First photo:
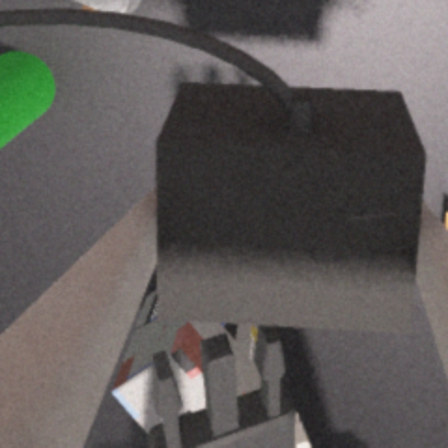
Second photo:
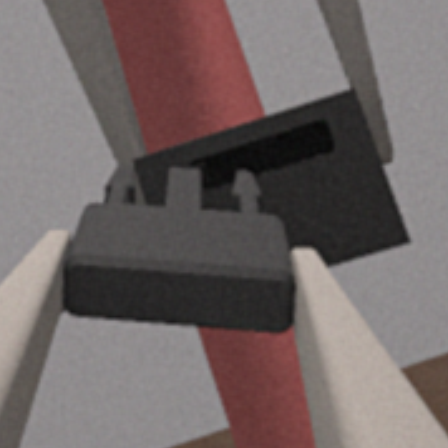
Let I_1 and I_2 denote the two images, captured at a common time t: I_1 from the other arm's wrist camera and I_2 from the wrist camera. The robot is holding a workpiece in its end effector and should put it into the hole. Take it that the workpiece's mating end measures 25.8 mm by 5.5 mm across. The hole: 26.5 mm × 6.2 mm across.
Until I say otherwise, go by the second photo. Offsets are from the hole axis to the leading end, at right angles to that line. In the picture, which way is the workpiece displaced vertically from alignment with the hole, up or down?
Down
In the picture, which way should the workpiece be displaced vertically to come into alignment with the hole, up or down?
Up
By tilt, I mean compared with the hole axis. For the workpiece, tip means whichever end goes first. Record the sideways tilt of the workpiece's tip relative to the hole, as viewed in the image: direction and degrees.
Left, 7°
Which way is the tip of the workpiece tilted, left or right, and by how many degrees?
Left, 7 degrees
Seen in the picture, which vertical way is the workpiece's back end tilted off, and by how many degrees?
Down, 16°
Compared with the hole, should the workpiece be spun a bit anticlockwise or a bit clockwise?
anticlockwise
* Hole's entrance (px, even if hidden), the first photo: (292, 302)
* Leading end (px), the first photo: (216, 347)
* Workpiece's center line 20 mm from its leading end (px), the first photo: (221, 409)
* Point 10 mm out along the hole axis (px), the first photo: (290, 350)
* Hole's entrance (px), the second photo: (261, 156)
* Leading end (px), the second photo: (184, 183)
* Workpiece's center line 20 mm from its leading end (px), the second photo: (181, 224)
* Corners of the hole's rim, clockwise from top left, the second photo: (188, 161), (325, 117), (337, 150), (198, 194)
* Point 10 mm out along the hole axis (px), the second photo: (258, 157)
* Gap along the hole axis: 10.8 mm
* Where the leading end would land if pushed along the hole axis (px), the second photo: (192, 180)
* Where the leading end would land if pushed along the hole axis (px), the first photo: (217, 296)
